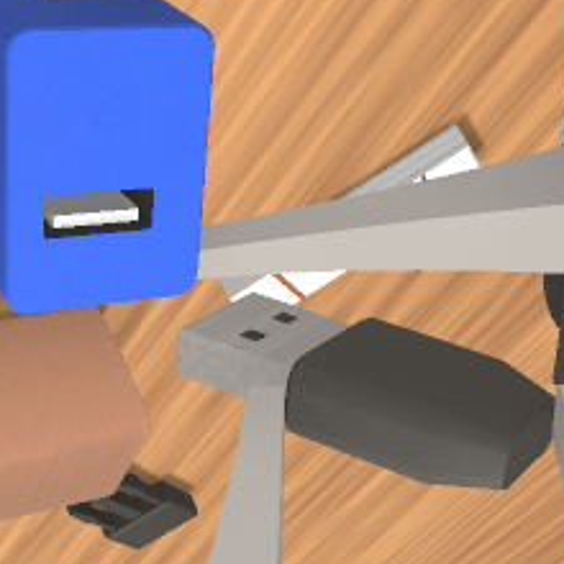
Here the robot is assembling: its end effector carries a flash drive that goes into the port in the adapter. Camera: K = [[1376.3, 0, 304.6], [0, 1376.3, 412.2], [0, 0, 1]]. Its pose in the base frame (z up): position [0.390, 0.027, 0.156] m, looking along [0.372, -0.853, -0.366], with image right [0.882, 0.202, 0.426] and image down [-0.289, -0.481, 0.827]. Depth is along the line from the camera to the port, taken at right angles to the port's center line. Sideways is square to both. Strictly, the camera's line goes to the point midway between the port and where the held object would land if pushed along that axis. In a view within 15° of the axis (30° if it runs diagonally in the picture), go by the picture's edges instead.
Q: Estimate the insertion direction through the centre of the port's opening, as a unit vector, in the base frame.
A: [0.00, -0.50, -0.87]

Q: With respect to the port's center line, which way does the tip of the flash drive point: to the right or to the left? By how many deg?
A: Left, 22.9°

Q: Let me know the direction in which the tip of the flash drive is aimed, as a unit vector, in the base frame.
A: [-0.51, -0.37, -0.78]

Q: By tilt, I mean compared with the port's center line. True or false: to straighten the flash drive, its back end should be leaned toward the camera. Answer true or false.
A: true

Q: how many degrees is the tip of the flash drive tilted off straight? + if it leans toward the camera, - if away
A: +20.9°

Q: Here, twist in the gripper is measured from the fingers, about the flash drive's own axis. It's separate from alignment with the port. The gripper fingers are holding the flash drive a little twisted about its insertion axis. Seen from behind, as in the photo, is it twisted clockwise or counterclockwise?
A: Clockwise

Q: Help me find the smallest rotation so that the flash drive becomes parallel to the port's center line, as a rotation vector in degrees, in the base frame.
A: [-4, -26, 15]

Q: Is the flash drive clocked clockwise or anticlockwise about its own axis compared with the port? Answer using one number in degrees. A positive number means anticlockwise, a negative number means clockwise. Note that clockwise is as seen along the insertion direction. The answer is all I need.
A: -2.0

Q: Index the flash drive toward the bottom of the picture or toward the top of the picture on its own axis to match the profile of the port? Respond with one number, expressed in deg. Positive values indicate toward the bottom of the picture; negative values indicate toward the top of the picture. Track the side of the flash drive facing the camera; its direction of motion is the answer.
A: 2.0
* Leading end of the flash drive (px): (214, 330)
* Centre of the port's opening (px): (99, 213)
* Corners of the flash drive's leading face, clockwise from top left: (177, 327), (252, 290), (248, 334), (174, 374)
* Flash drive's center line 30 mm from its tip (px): (517, 438)
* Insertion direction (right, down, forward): [-0.47, -0.48, 0.74]
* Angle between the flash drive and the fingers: 58.9°
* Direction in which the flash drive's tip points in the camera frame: [-0.85, -0.32, 0.42]
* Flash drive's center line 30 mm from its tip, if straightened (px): (383, 505)
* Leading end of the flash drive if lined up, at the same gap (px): (213, 331)
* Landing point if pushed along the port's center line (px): (100, 213)
